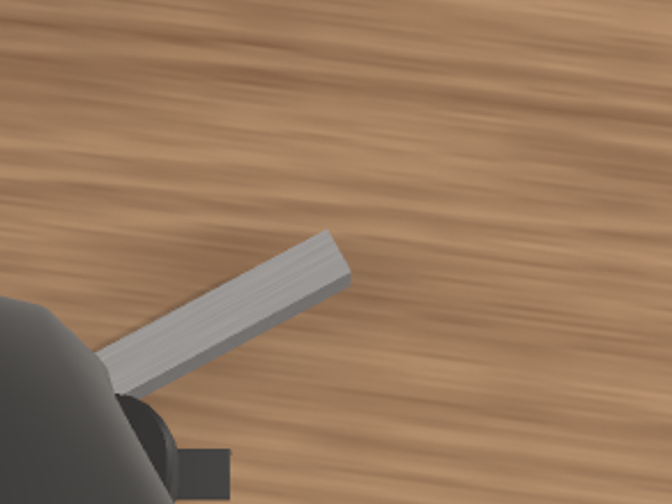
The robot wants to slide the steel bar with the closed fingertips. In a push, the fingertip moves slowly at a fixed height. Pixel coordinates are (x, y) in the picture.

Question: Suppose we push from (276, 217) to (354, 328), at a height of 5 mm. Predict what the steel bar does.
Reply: It slides, and turns clockwise by about 35° (seen from above).
